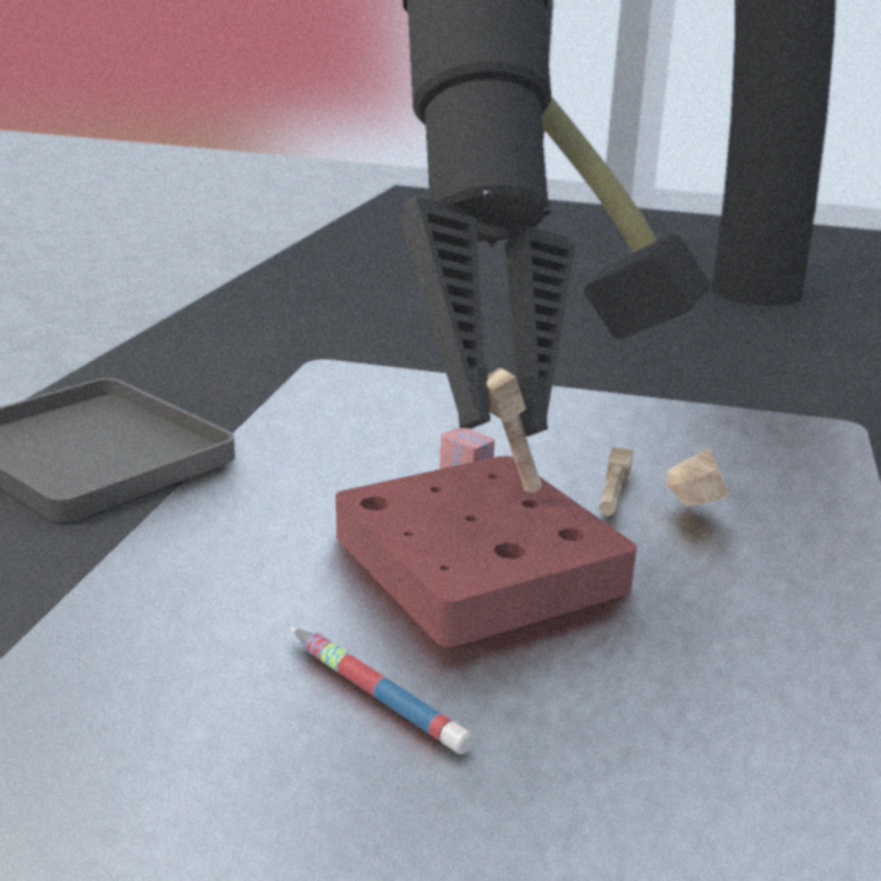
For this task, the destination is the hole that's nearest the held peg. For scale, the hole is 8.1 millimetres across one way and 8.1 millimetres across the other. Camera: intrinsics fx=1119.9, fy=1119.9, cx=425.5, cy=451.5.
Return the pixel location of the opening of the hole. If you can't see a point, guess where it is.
[530, 504]
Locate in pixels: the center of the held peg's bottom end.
[532, 487]
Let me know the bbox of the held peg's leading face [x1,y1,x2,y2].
[524, 481, 541, 492]
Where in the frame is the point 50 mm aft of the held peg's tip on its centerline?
[504, 401]
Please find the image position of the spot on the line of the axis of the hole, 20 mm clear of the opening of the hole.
[533, 465]
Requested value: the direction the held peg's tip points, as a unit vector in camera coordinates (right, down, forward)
[0.30, 0.78, 0.55]
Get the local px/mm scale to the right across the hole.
2.1
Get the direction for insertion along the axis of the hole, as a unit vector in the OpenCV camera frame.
[-0.03, 0.91, 0.42]
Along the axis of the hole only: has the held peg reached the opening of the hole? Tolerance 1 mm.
no
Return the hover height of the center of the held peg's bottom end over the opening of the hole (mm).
8.4 mm
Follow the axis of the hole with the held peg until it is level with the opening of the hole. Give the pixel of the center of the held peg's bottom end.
[531, 502]
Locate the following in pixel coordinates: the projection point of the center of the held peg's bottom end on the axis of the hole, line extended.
[531, 488]
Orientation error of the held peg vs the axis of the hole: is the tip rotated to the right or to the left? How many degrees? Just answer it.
right, 18°
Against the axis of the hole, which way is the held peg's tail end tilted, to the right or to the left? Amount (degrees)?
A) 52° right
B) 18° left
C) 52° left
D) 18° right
B
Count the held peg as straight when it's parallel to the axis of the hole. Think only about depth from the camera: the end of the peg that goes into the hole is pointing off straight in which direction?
Away from the camera
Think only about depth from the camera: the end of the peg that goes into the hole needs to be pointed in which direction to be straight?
Toward the camera
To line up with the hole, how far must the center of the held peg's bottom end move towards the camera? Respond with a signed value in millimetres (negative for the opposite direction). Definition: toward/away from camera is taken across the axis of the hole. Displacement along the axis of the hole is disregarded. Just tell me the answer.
1.3
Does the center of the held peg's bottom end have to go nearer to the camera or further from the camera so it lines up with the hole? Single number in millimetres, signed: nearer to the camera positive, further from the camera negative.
1.3
